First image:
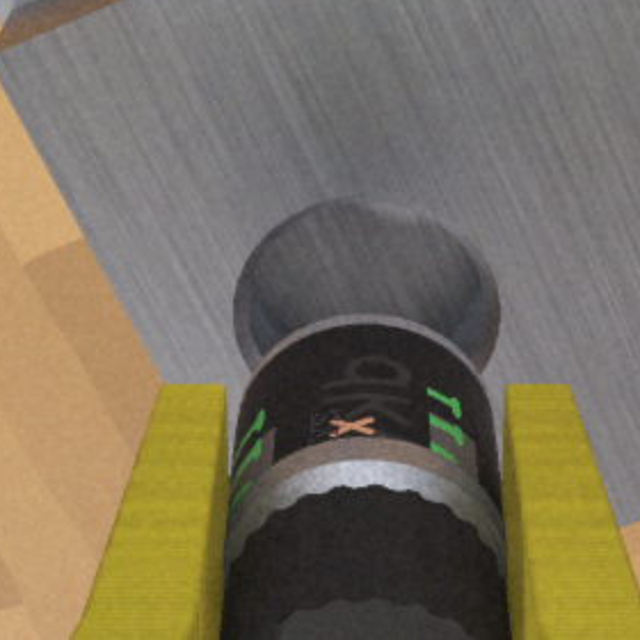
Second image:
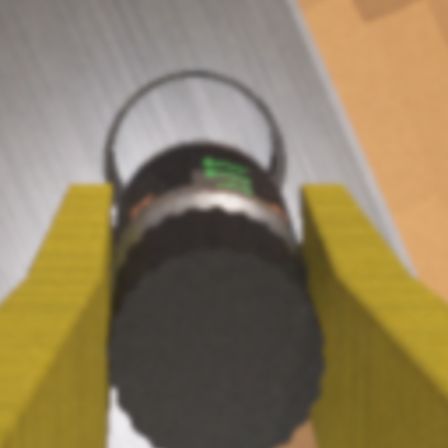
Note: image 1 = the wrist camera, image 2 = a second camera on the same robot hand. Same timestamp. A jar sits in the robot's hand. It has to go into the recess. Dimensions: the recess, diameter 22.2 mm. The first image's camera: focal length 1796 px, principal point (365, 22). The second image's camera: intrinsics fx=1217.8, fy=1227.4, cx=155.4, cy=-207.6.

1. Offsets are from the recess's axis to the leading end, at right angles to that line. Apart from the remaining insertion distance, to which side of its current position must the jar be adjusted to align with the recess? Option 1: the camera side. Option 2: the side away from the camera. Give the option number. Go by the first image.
2
